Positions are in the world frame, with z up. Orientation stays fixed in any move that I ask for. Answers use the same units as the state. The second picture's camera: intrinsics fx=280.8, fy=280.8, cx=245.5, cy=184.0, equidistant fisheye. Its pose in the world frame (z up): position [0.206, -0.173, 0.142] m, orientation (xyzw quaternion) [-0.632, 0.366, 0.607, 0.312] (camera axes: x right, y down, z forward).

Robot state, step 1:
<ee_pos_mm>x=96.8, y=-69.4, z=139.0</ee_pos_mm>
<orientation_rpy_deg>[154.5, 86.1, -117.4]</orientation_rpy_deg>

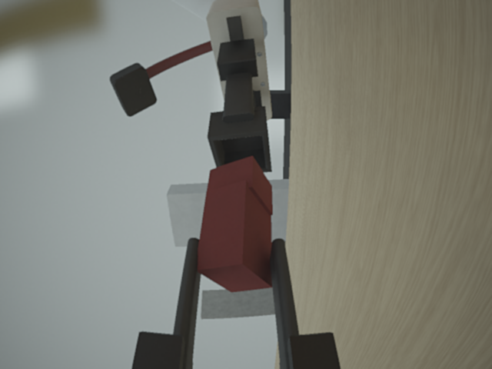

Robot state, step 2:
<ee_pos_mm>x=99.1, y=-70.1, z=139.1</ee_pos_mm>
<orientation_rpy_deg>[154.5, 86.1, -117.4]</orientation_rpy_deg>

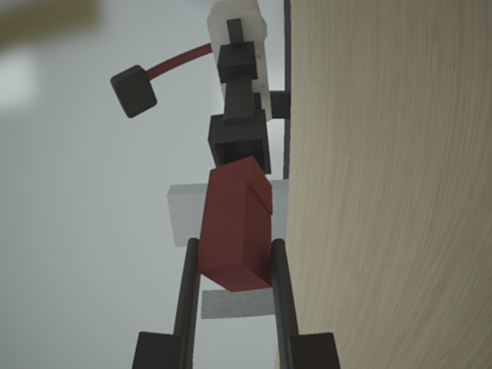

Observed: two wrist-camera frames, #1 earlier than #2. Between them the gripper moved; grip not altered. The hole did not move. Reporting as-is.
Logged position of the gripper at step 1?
x=96.8, y=-69.4, z=139.0
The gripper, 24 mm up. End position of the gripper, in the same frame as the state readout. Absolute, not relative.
x=99.1, y=-70.1, z=163.1
